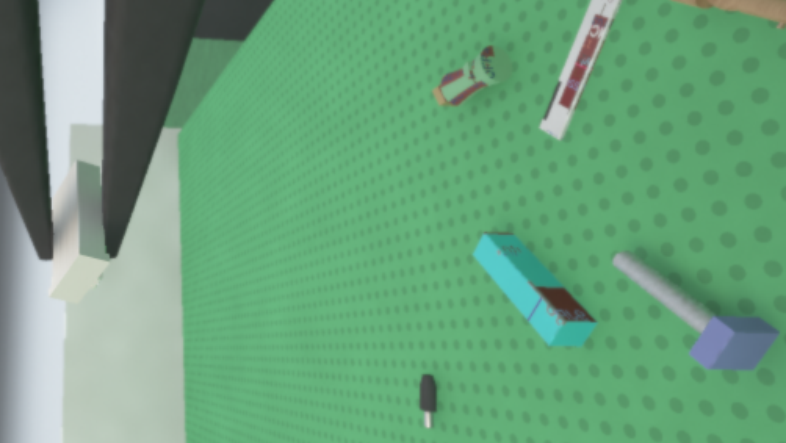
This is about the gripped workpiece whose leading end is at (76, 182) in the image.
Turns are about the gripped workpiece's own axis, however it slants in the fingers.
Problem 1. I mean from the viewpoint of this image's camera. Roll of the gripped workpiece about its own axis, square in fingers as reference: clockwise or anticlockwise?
Clockwise
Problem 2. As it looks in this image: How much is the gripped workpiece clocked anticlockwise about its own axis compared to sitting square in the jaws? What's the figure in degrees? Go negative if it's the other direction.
-24.8
